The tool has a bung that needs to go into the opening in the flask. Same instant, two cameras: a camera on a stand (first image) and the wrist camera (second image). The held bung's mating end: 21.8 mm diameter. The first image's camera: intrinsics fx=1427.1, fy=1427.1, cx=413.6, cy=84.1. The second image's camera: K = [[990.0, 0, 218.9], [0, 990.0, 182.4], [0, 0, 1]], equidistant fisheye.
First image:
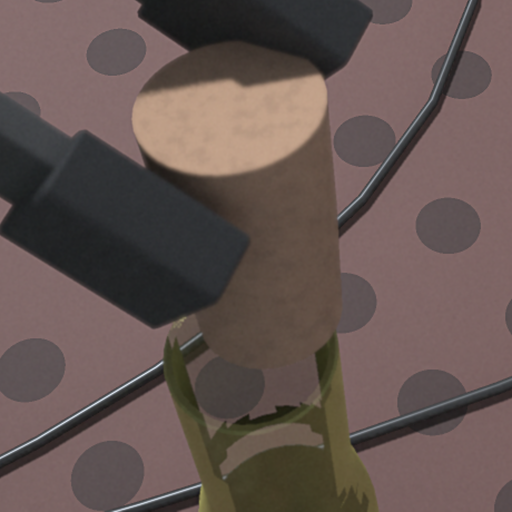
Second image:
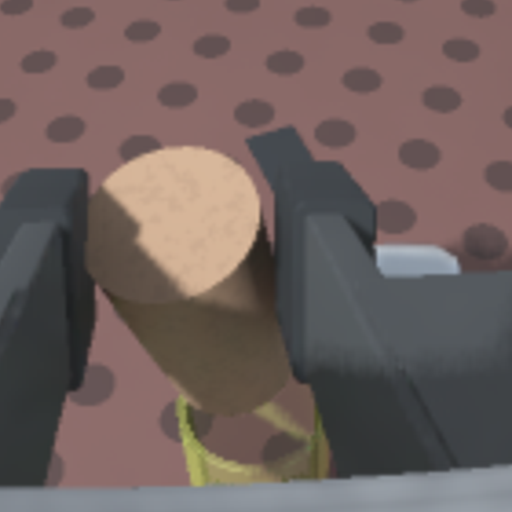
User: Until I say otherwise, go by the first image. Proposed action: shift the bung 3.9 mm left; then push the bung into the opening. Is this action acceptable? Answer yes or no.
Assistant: No. Swing the bung's tail end 11 degrees toward the camera, pivoting on its tip. Then make that move, and push it straight in.
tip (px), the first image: [270, 309]
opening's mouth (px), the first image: [250, 350]
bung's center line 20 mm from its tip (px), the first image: [250, 210]
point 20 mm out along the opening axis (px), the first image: [234, 282]
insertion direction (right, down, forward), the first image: [0.01, 0.59, 0.80]
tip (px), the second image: [232, 358]
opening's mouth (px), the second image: [253, 404]
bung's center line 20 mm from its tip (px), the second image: [202, 295]
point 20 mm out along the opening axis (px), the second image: [248, 332]
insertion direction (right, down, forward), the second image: [0.07, 0.69, 0.72]
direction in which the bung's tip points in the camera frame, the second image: [0.22, 0.58, 0.78]
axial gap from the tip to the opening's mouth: 9.7 mm
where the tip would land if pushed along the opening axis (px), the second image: [236, 390]
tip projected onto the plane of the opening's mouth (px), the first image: [277, 341]
